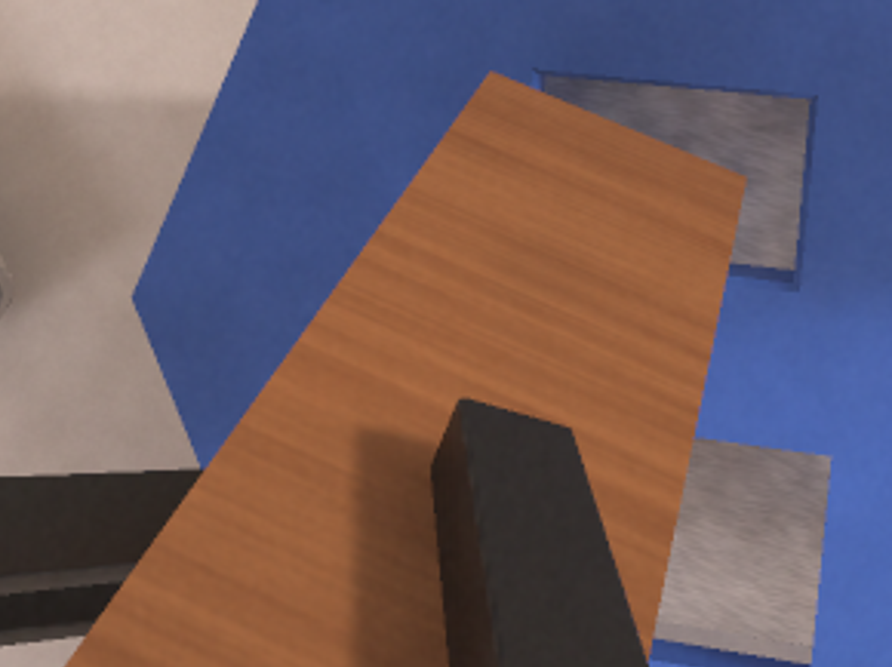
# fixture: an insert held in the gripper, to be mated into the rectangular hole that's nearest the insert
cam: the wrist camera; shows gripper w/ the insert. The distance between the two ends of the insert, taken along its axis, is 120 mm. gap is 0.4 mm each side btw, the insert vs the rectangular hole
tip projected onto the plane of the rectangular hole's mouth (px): (599, 170)
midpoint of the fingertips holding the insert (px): (430, 598)
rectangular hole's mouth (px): (665, 180)
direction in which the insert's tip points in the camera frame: [0.28, -0.27, 0.92]
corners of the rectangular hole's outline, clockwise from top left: (538, 76), (809, 101), (793, 285), (530, 255)

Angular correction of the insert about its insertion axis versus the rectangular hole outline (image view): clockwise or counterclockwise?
counterclockwise
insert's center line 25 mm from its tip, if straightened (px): (540, 293)

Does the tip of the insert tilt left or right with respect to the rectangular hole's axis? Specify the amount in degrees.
1° left

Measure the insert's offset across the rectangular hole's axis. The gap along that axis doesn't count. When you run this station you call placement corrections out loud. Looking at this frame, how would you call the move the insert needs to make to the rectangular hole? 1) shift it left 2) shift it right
2

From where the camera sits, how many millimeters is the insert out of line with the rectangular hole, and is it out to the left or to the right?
7.1 mm, to the left
